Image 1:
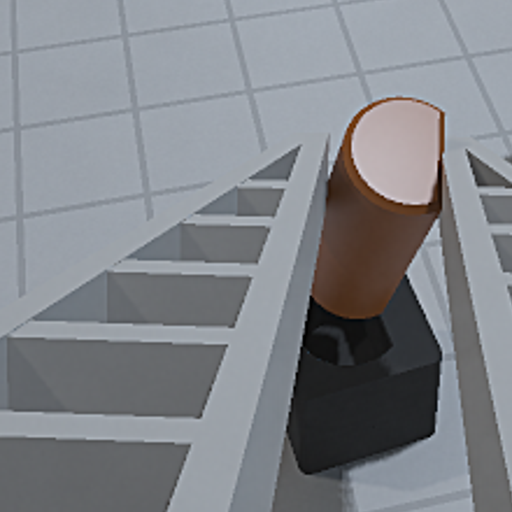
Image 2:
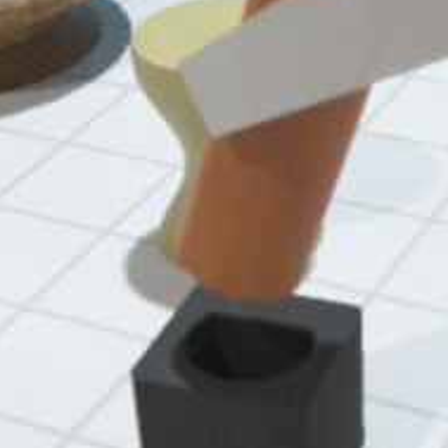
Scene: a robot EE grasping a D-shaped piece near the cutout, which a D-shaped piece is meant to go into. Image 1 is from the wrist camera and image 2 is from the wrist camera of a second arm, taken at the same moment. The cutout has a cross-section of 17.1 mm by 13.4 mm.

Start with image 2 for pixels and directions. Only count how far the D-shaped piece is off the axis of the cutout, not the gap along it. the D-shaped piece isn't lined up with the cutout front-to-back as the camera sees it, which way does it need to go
forward, toward the camera

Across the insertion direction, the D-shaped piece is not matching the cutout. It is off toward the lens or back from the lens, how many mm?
Back from the lens, 1.9 mm.

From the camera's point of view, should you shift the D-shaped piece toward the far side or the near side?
The near side

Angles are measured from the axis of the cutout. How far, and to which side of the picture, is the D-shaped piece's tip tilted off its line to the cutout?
19° to the left

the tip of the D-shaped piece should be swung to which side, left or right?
right

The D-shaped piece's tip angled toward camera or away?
away

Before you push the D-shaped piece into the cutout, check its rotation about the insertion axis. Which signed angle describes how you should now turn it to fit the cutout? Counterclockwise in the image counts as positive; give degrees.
+21°

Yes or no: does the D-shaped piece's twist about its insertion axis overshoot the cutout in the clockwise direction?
Yes

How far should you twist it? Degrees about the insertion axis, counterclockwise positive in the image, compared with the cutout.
+21

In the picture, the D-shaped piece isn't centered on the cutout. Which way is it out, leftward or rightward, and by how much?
Leftward, 0.8 mm

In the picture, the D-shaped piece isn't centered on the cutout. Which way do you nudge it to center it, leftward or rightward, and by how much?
Rightward, 0.8 mm
